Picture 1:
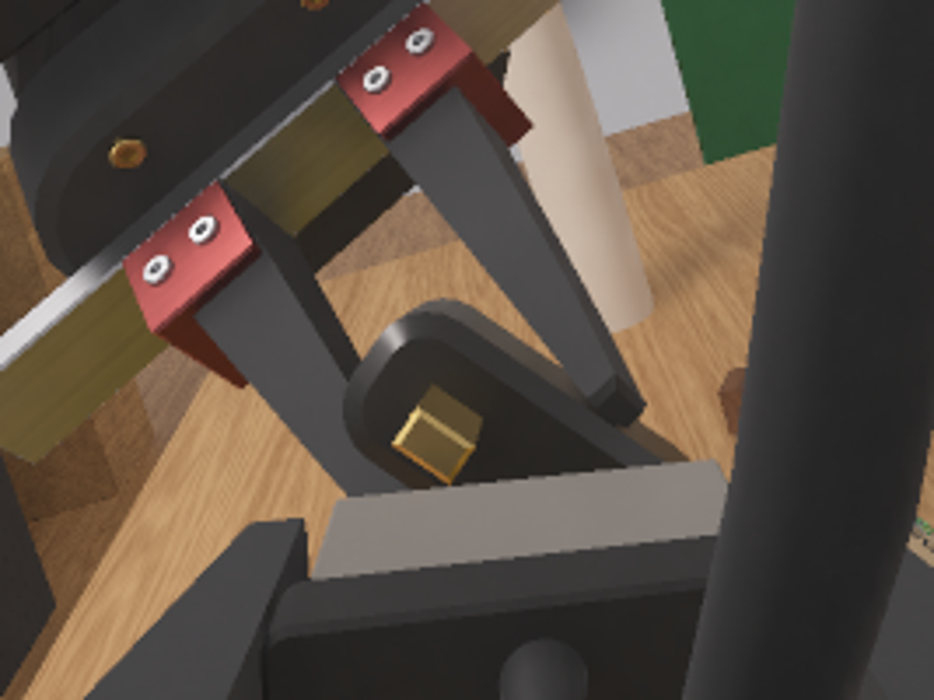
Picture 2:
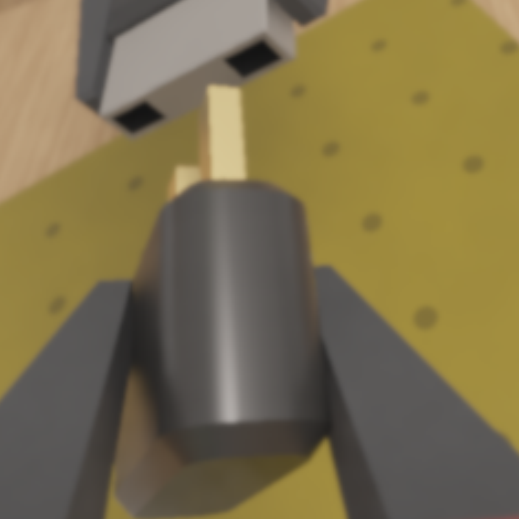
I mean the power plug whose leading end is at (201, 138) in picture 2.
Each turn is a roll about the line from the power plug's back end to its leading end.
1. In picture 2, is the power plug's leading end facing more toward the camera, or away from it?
Away
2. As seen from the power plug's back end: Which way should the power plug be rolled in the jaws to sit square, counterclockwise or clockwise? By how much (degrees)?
Counterclockwise, 14 deg
